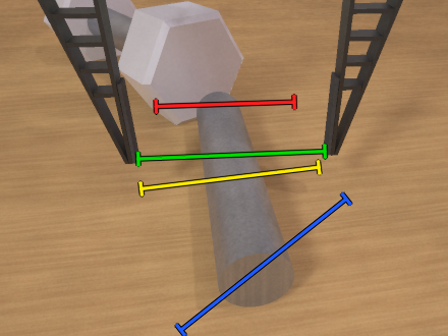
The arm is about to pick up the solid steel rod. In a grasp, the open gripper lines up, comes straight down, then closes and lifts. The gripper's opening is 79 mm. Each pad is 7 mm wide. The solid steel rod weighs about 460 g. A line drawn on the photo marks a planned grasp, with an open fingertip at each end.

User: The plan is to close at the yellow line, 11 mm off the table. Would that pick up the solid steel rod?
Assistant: Yes
